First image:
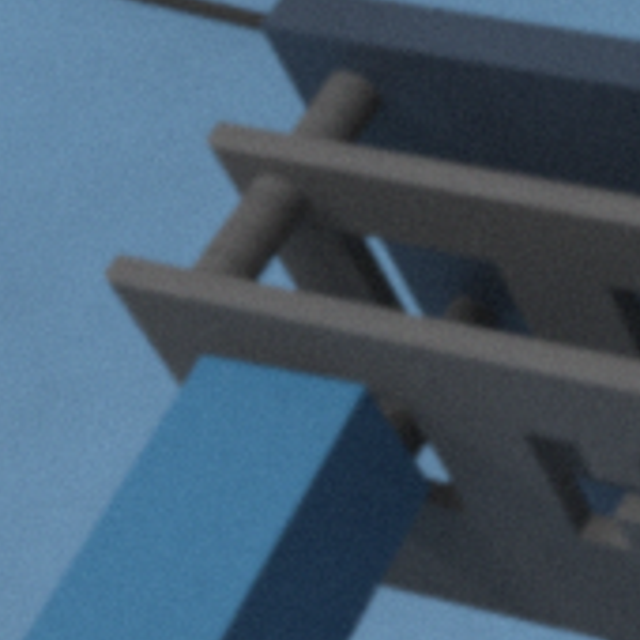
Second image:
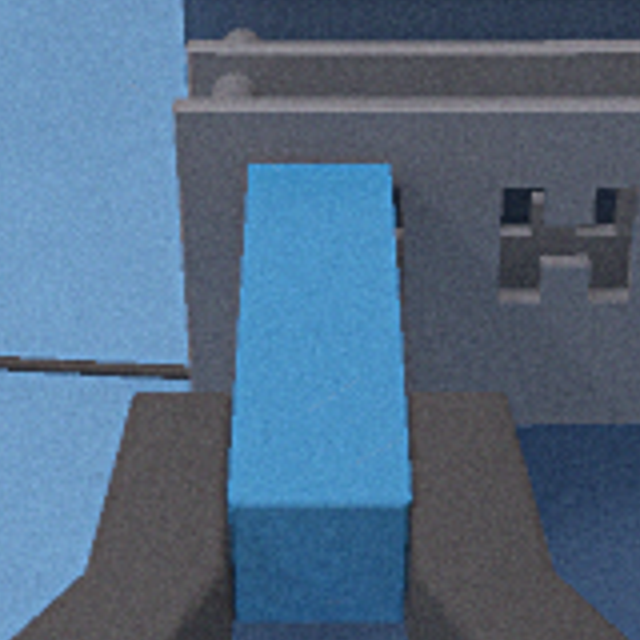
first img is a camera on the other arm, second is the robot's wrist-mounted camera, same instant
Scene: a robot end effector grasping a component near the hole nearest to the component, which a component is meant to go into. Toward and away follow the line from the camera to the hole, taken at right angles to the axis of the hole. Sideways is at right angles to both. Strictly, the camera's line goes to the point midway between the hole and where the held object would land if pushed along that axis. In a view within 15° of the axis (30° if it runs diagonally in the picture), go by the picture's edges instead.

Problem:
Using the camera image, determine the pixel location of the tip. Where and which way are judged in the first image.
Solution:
(320, 418)

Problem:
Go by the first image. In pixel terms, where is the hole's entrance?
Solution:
(356, 441)

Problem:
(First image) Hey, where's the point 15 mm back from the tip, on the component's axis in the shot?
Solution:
(223, 586)

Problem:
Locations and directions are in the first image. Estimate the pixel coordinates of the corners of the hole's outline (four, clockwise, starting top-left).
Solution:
(239, 367), (404, 403), (470, 514), (311, 477)

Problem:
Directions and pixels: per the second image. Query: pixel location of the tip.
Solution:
(319, 219)

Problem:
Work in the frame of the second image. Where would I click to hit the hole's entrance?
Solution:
(332, 246)

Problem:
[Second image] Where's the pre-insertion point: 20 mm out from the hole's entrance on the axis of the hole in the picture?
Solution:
(326, 351)

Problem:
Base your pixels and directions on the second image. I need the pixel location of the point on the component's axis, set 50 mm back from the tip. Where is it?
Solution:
(319, 539)

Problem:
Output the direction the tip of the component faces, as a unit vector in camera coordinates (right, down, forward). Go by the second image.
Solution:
[0.00, -0.44, 0.90]

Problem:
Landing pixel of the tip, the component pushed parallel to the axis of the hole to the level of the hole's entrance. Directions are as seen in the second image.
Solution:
(319, 216)

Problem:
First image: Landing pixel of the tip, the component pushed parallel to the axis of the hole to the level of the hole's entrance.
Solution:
(325, 411)

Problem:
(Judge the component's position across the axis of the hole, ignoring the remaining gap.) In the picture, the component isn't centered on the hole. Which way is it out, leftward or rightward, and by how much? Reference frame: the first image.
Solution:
Leftward, 3.4 mm

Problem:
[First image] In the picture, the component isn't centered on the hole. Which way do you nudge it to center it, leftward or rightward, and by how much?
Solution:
Rightward, 3.4 mm

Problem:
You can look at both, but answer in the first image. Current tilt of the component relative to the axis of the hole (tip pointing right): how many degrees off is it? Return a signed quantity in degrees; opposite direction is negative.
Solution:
-3

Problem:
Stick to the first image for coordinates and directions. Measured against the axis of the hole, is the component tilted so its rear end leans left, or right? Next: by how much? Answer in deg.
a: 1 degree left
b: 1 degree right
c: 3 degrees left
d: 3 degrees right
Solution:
d

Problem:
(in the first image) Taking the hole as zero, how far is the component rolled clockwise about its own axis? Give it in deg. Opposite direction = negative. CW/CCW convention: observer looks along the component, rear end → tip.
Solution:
1

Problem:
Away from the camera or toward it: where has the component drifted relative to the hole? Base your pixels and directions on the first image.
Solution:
Toward it
